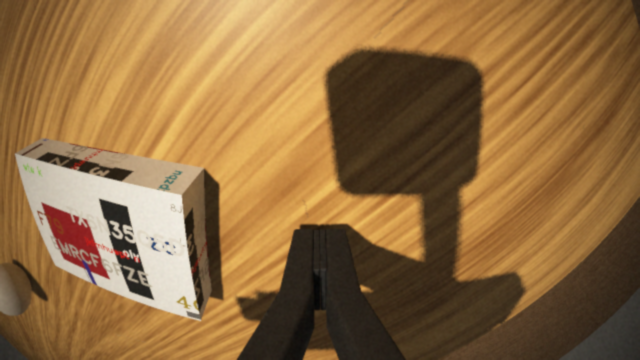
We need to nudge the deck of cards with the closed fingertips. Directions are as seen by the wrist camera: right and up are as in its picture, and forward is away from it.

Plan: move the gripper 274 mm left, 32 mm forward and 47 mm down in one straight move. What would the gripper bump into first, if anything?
The deck of cards
